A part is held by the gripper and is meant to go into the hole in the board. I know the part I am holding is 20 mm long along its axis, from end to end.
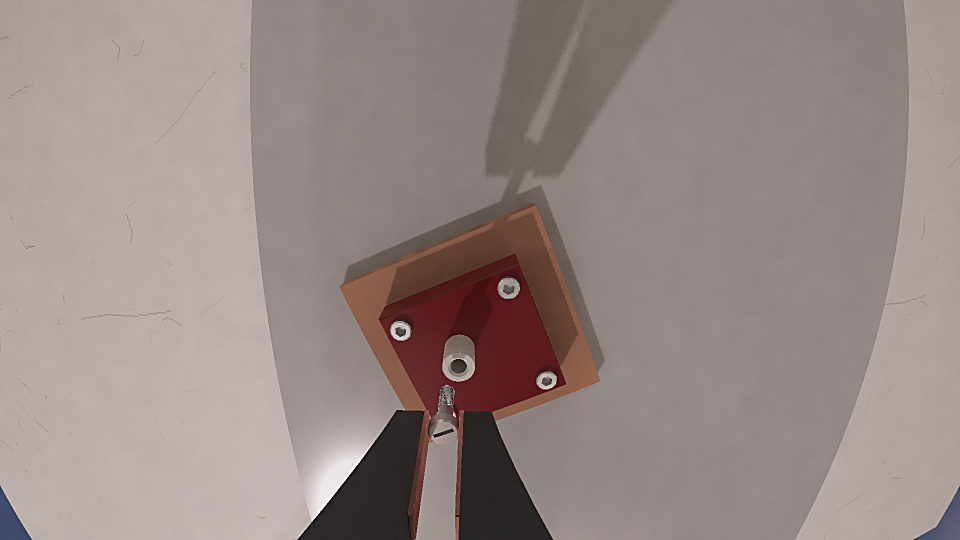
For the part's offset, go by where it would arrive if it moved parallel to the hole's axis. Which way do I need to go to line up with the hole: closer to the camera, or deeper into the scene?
Closer to the camera.
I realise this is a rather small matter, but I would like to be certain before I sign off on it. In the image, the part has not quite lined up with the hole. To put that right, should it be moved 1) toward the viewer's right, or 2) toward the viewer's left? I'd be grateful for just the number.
1
